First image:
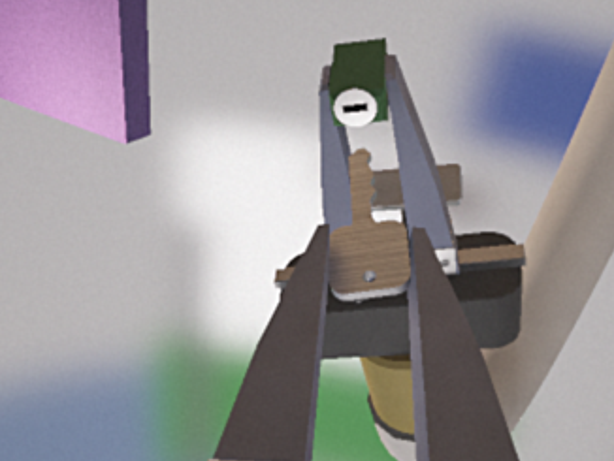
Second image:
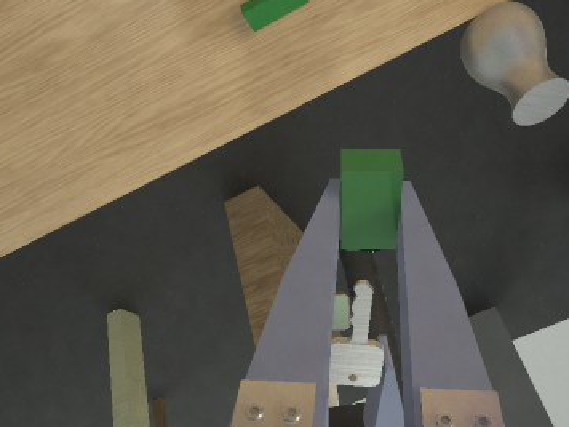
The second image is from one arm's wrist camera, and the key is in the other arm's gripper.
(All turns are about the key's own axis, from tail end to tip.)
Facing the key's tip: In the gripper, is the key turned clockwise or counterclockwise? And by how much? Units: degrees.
Clockwise, 12°
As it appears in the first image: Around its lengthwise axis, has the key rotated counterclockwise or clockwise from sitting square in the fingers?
Counterclockwise
